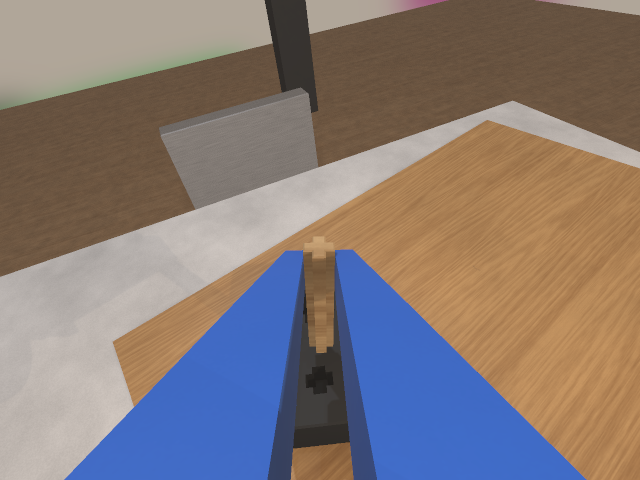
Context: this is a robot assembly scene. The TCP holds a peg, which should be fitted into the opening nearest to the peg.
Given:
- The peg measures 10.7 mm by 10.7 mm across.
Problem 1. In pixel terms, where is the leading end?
[321, 342]

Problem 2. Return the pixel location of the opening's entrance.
[319, 379]

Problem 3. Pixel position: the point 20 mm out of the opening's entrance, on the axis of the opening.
[313, 358]

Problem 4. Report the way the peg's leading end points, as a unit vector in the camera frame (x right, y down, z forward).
[0.02, 0.75, 0.67]

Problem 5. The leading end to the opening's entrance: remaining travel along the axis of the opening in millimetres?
7.8 mm

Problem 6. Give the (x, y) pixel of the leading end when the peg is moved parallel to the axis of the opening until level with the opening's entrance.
[323, 350]

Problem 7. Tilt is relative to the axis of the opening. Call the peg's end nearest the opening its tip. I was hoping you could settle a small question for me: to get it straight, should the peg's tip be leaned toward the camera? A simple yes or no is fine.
No

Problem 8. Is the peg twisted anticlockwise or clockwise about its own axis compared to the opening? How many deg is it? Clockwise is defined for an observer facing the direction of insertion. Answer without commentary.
Clockwise, 3°

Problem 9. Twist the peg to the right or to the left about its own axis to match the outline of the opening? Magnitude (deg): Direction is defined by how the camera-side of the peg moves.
Right, 3°

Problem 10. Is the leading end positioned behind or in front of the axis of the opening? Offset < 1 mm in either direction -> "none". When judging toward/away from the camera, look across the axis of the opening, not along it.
Behind

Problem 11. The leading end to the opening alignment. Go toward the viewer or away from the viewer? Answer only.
Toward

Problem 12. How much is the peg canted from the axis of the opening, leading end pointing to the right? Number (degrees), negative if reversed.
-6
